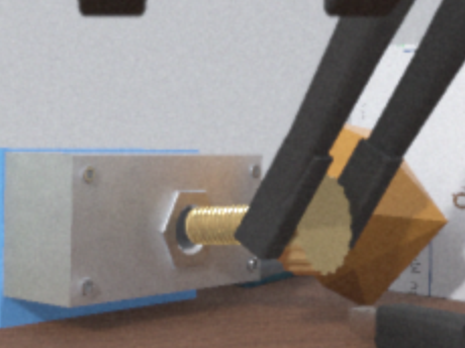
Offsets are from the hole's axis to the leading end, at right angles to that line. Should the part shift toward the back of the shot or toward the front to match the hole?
Toward the back
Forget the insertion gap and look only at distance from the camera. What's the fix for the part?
Move it away from the camera.
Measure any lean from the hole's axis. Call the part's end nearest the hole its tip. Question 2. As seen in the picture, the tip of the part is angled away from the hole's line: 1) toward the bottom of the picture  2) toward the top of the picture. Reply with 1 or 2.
1
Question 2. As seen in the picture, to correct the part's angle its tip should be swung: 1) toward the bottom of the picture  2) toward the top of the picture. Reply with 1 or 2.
2
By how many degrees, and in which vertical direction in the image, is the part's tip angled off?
5° down
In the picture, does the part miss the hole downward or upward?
It misses upward in the picture.
